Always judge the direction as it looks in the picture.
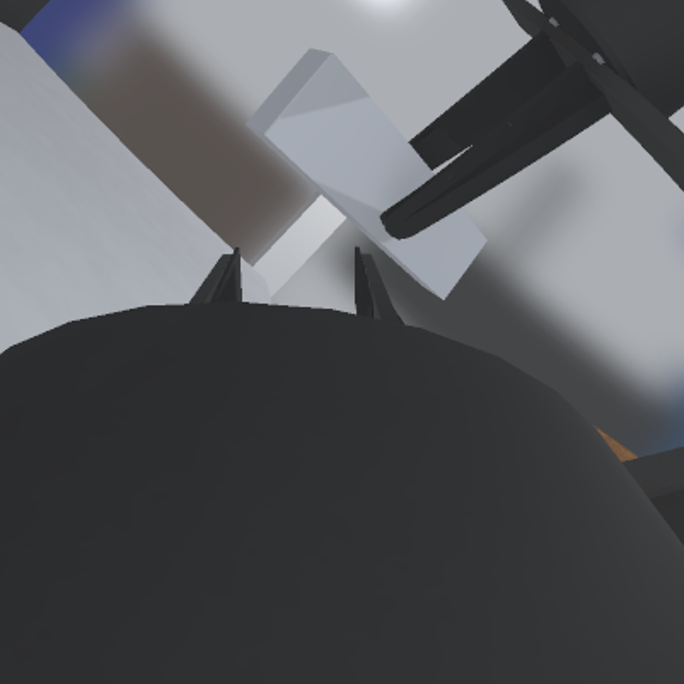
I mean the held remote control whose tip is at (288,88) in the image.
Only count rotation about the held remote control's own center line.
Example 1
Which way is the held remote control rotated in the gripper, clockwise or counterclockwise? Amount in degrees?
counterclockwise, 30.0 deg
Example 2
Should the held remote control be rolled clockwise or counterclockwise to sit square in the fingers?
clockwise
